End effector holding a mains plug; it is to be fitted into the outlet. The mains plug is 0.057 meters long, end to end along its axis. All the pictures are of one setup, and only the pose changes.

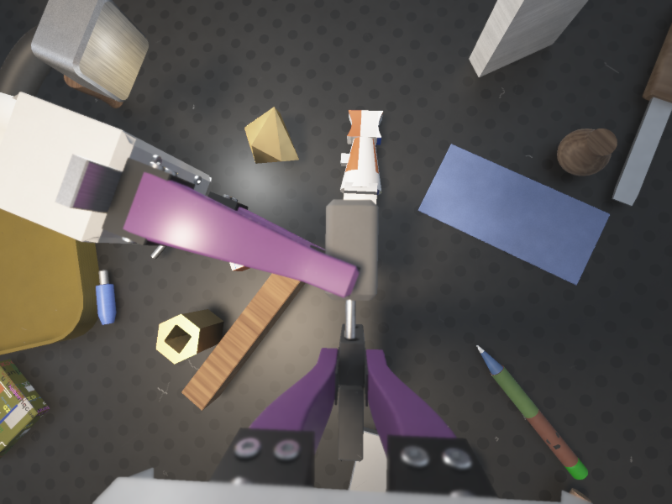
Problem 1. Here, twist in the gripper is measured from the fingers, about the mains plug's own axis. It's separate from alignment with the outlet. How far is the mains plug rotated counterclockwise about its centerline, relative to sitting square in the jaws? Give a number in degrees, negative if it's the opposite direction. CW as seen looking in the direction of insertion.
1
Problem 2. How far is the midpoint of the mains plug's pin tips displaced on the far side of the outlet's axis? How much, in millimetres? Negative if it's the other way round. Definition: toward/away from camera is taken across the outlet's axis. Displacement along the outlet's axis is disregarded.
-2
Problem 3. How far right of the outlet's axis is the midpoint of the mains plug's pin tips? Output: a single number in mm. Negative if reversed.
-1
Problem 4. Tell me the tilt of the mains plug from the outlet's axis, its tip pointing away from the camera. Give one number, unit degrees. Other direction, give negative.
-2
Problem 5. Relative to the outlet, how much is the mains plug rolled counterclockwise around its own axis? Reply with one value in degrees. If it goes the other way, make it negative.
1
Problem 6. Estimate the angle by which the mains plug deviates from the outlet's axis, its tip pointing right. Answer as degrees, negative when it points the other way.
0
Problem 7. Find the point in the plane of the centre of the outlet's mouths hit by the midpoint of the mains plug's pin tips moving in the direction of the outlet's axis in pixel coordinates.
(350, 333)

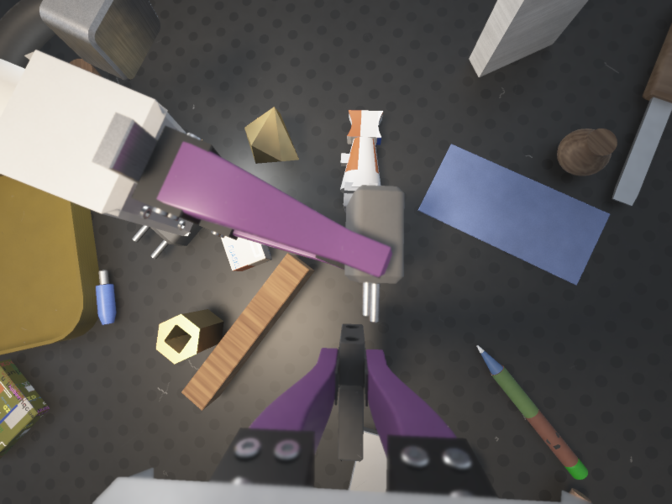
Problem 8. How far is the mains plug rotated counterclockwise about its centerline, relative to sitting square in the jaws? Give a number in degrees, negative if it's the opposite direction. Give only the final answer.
0
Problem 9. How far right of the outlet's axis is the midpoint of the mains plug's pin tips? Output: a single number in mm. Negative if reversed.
8
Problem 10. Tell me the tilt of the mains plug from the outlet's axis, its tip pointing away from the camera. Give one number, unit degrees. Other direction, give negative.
-6
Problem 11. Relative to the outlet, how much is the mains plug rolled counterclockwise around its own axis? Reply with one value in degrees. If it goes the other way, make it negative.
8
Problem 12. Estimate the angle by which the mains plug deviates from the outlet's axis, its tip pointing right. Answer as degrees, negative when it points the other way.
0
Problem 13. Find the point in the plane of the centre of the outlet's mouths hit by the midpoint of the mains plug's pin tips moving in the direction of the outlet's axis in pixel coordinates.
(369, 332)

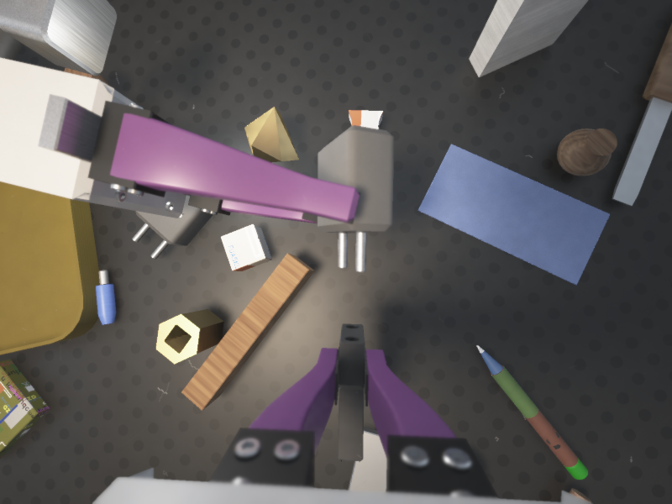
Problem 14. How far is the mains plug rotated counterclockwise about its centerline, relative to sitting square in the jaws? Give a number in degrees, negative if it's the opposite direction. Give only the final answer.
26
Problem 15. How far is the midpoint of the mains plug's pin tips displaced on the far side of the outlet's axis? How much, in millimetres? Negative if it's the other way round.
-3
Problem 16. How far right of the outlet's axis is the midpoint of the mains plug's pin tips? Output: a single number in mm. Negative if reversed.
-1
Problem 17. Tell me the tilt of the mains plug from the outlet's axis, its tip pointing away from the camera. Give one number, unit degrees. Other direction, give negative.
0
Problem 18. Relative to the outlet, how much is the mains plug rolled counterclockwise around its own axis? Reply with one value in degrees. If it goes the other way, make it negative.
26
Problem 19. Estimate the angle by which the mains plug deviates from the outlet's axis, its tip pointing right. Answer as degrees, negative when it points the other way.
0
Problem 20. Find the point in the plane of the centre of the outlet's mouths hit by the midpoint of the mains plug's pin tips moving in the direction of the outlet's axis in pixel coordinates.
(350, 334)

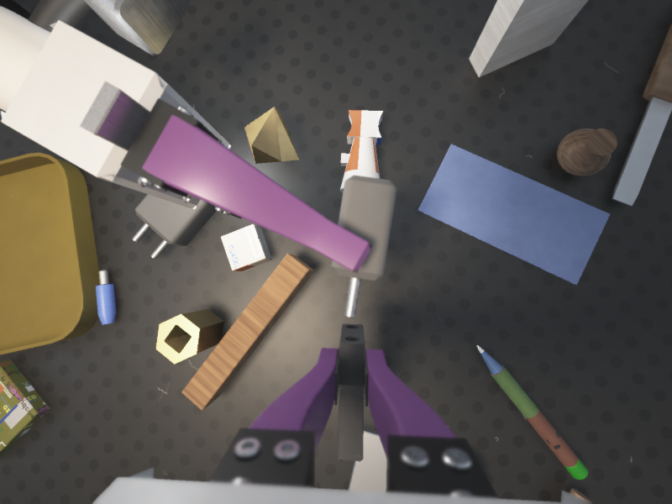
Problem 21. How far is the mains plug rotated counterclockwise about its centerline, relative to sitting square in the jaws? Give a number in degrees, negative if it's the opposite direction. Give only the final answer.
0
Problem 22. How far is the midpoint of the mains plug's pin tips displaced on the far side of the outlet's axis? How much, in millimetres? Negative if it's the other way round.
-4
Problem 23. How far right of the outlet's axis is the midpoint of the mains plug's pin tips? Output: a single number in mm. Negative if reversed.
-1
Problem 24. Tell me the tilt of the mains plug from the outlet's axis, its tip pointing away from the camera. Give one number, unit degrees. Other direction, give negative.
-4
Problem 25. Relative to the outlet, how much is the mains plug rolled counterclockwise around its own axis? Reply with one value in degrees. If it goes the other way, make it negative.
0
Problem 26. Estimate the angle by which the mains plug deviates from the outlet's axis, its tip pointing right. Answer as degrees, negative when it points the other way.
-8
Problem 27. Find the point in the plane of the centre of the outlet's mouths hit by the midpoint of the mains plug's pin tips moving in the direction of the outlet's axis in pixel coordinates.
(349, 334)

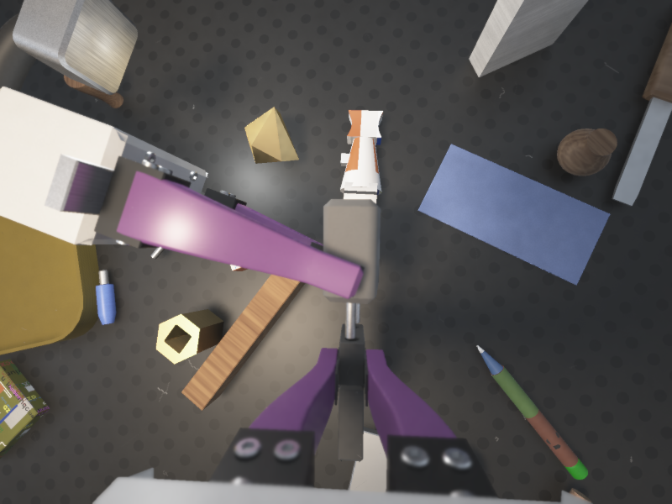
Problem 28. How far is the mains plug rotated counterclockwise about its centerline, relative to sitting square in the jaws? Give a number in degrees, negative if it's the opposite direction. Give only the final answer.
-6
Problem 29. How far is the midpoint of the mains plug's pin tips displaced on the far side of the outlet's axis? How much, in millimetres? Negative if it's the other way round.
-2
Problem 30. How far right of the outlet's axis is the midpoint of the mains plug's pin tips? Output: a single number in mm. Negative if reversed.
0
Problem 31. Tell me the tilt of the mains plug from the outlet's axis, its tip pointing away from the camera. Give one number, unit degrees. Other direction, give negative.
5
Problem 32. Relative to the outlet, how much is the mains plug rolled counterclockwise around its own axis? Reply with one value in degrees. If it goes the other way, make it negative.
-6
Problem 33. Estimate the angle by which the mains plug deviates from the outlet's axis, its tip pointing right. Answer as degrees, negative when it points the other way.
0
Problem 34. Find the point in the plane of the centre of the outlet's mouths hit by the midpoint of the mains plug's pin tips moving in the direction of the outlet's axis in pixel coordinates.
(352, 333)
